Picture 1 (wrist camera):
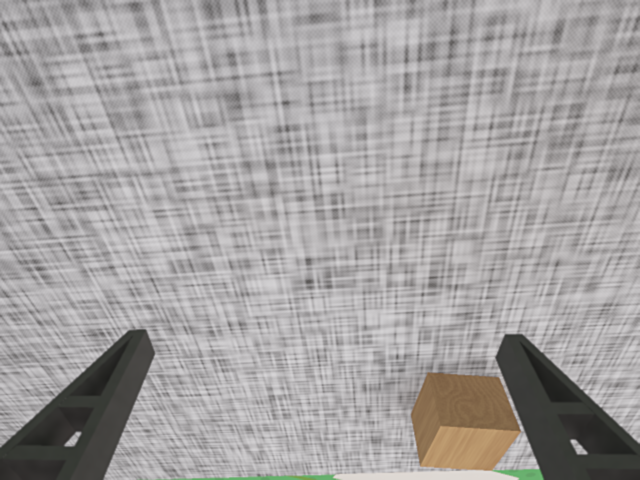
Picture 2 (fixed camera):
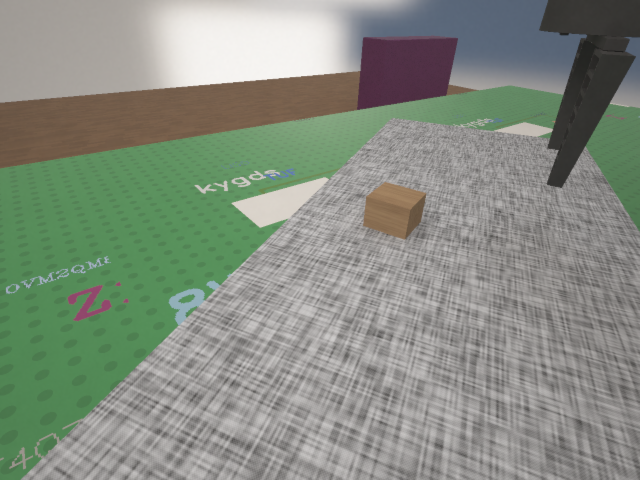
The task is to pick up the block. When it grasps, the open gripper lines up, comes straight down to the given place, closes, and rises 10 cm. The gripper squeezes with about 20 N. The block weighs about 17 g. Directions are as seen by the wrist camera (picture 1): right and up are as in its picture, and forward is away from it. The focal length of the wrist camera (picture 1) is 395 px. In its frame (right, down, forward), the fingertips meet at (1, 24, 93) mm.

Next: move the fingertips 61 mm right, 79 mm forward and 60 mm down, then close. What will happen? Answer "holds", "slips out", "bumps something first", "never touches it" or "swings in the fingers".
holds

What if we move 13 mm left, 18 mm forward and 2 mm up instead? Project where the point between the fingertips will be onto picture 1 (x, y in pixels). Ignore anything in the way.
(275, 319)

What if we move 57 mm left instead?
(81, 341)

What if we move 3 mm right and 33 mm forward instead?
(333, 316)

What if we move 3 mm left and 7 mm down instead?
(312, 371)

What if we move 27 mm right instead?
(438, 343)

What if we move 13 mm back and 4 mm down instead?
(325, 380)

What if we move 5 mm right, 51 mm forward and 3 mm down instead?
(337, 315)
